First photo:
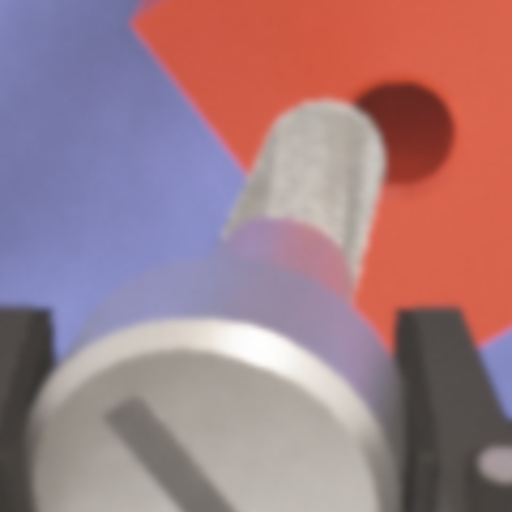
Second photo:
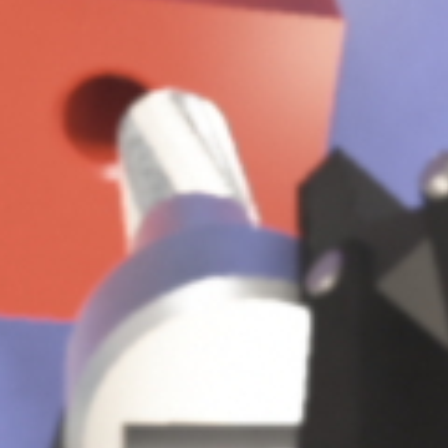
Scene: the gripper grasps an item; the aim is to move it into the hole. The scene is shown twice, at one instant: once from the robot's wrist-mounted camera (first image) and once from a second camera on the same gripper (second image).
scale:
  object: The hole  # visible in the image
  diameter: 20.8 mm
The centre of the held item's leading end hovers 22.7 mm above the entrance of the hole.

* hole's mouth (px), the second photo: (110, 124)
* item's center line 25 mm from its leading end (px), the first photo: (304, 213)
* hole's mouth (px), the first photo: (399, 138)
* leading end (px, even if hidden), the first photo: (325, 156)
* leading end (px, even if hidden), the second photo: (171, 139)
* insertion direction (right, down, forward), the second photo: [-0.08, -0.41, 0.91]
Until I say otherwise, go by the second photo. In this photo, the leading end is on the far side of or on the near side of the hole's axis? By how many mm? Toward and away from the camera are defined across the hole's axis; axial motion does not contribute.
near side, 7.7 mm
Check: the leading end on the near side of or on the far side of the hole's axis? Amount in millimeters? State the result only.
near side, 7.7 mm
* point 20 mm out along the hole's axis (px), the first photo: (403, 182)
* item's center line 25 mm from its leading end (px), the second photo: (182, 189)
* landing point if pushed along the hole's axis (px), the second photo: (173, 96)
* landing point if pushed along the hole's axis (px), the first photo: (327, 107)
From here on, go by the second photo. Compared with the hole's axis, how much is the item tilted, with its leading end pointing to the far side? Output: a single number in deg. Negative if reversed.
3
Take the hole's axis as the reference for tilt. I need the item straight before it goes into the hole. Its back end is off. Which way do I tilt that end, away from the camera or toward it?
Away from the camera.
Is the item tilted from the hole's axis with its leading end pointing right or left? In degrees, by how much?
left, 5°
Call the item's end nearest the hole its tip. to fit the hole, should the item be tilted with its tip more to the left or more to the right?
right
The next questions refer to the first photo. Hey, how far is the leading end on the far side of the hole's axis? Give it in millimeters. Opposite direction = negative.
-6.2
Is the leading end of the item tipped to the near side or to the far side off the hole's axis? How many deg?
far side, 3°
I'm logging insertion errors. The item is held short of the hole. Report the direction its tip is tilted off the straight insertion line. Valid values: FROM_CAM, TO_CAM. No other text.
FROM_CAM
